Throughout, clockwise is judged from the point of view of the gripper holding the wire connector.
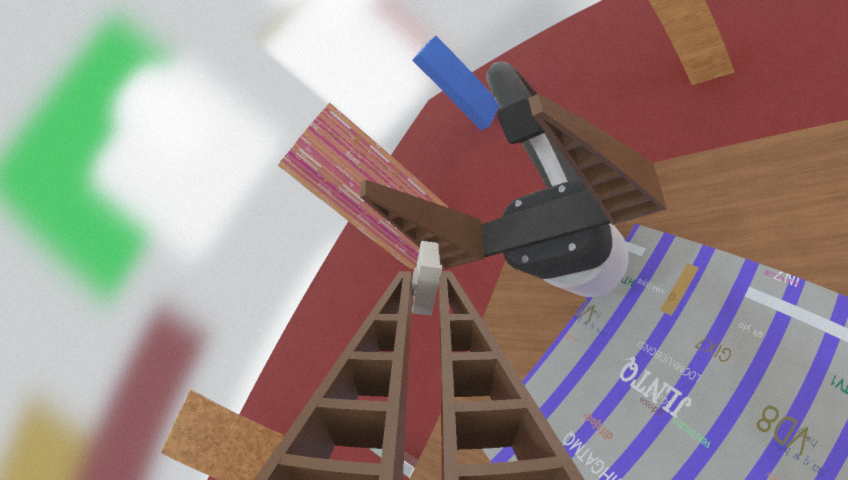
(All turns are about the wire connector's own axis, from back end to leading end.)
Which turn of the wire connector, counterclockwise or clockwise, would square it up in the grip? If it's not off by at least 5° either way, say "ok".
counterclockwise

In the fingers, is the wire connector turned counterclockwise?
no
